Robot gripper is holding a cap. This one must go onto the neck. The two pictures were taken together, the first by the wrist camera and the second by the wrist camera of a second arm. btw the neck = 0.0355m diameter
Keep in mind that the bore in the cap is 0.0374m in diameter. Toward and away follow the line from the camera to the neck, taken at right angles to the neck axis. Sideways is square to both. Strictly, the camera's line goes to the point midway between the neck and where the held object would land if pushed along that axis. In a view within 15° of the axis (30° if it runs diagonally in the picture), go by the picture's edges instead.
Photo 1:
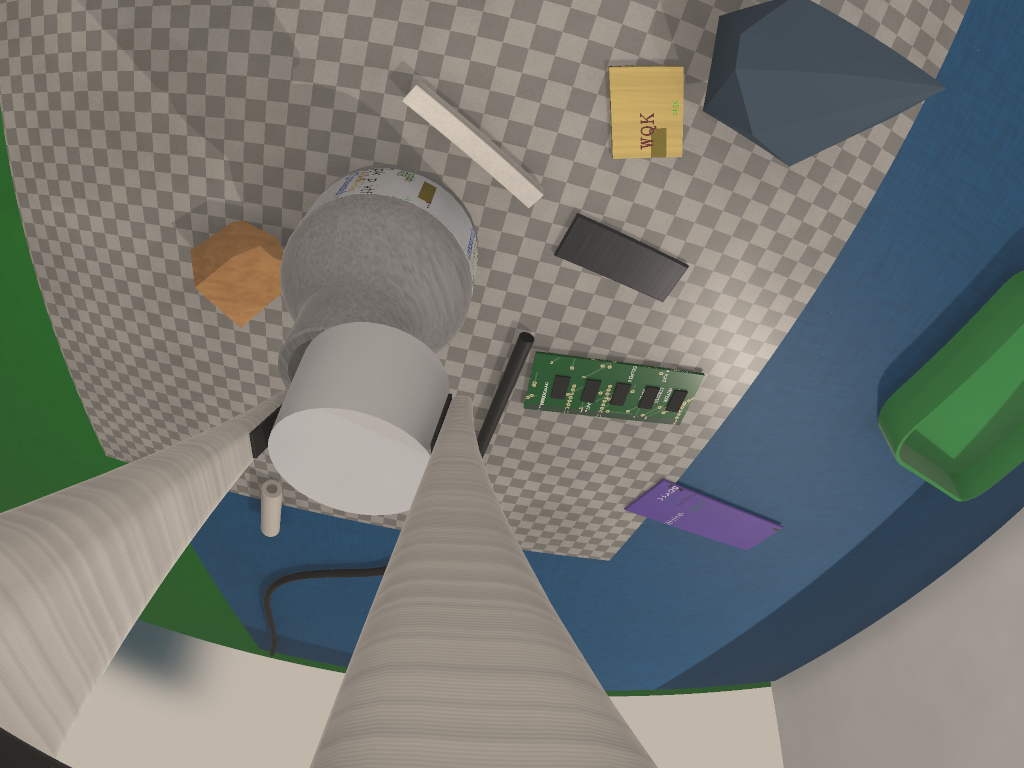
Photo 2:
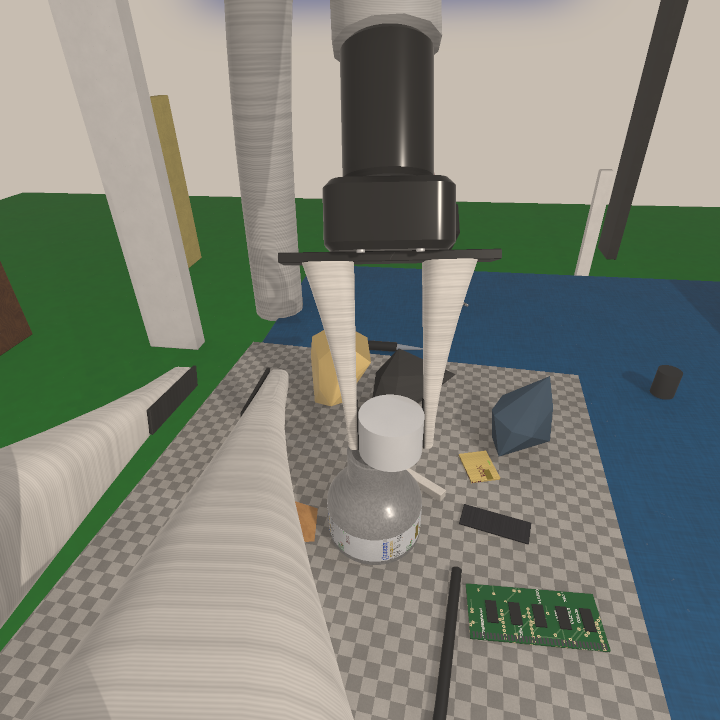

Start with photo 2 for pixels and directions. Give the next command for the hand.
Shift the cap 10.5 mm to the left. Then guide it straight on.
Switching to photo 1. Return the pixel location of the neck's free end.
(337, 379)
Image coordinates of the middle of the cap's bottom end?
(374, 381)
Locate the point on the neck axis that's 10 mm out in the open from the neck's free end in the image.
(328, 406)
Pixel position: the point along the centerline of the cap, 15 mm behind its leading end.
(362, 423)
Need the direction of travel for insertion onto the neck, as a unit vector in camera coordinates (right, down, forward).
[0.02, -0.69, 0.72]
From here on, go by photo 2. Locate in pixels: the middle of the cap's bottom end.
(390, 449)
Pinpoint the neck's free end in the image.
(374, 449)
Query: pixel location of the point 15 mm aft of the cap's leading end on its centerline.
(390, 431)
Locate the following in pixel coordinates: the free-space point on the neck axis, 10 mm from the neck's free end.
(374, 438)
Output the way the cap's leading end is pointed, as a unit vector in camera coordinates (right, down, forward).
[0.01, 0.84, 0.54]
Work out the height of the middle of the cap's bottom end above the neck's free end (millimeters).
0.3
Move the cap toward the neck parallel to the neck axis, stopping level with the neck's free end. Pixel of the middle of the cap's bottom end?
(390, 449)
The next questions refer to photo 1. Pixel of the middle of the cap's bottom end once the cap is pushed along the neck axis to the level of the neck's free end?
(374, 381)
